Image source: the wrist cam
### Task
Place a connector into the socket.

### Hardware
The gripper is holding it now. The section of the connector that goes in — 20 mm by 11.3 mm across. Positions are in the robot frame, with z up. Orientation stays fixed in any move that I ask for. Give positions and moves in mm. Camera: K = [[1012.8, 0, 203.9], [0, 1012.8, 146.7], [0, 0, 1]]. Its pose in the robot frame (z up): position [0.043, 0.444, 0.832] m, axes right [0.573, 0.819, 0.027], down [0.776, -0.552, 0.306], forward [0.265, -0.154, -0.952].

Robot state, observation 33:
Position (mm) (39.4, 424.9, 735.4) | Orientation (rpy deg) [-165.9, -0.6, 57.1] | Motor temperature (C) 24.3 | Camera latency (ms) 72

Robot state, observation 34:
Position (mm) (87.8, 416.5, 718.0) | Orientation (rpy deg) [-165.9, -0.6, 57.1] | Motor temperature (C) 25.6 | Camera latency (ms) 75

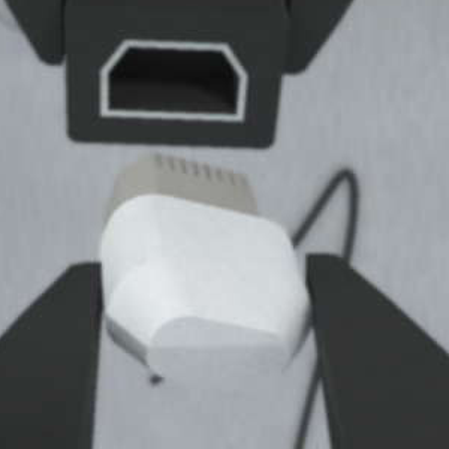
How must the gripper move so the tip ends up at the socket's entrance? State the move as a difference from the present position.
(-9.4, 4.8, -23.3)

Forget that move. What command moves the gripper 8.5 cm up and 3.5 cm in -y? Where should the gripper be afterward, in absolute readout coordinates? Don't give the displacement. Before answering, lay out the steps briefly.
Now at (87.8, 416.5, 718.0)
Move by (0.0, -35.0, 85.0)
x: 87.8 + 0.0 = 87.8
y: 416.5 - 35.0 = 381.5
z: 718.0 + 85.0 = 803.0
So: (87.8, 381.5, 803.0)

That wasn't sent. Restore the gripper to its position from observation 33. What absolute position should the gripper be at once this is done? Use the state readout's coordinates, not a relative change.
(39.4, 424.9, 735.4)
